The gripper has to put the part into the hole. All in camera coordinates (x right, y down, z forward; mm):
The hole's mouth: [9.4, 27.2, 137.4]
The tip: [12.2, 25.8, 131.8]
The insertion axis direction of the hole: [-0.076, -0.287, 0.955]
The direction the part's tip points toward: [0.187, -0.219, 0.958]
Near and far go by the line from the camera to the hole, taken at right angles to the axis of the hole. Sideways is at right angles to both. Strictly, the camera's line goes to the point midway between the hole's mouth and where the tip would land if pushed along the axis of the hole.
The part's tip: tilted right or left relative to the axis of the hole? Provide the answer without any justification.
Right
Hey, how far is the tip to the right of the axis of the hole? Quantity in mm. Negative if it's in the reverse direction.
3.3
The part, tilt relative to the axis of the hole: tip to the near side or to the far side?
Far side
